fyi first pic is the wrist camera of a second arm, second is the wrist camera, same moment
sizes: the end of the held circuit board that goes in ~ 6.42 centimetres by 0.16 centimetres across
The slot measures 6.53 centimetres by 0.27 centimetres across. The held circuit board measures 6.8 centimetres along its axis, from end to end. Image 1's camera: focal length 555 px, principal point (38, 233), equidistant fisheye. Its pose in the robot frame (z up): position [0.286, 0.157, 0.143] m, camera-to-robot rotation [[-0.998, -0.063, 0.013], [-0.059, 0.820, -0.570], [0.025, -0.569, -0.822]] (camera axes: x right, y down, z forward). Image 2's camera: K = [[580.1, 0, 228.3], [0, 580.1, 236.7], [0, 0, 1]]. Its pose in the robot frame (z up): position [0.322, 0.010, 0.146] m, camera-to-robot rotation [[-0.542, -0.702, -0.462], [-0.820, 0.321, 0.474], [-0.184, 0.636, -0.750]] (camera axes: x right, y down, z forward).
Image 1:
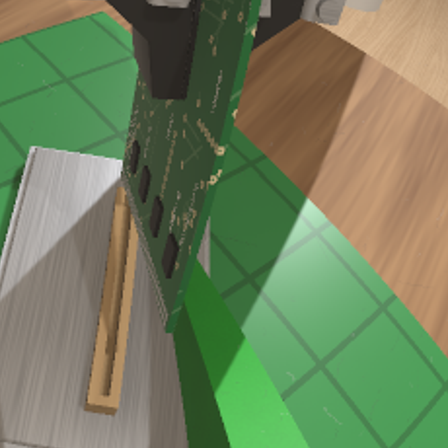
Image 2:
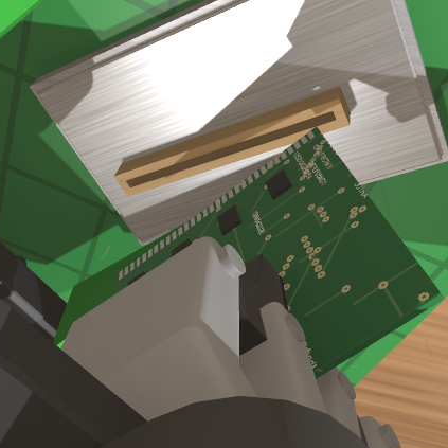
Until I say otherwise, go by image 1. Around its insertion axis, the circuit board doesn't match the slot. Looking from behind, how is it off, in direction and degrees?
Counter-clockwise by 11°
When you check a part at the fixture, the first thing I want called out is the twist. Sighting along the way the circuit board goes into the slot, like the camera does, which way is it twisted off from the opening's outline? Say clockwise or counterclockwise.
counterclockwise
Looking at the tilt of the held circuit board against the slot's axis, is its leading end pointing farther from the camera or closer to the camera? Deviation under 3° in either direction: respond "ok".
closer
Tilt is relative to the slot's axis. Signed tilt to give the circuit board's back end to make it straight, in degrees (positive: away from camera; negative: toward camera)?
-20°
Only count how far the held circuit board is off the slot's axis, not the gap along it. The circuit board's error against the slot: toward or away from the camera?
Away
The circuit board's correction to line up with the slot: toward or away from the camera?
Toward
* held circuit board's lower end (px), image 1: (142, 240)
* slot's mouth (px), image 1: (118, 285)
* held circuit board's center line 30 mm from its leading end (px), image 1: (166, 129)
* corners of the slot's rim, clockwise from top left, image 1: (125, 194), (133, 196), (109, 396), (98, 394)
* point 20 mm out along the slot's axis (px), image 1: (130, 245)
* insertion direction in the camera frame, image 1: [-0.03, 0.57, 0.82]
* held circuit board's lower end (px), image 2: (212, 205)
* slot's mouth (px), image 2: (222, 152)
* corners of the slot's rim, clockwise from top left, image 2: (125, 180), (332, 111), (335, 120), (130, 187)
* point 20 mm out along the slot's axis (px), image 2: (207, 194)
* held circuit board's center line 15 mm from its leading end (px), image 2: (219, 236)
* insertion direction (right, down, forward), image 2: [0.18, -0.64, 0.75]
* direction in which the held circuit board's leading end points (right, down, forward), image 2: [-0.13, -0.51, 0.85]
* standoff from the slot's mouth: 21.9 mm
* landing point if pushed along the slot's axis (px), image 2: (228, 159)
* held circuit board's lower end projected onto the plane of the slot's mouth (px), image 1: (128, 284)
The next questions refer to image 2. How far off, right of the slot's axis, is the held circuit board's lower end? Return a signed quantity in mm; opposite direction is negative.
2.3
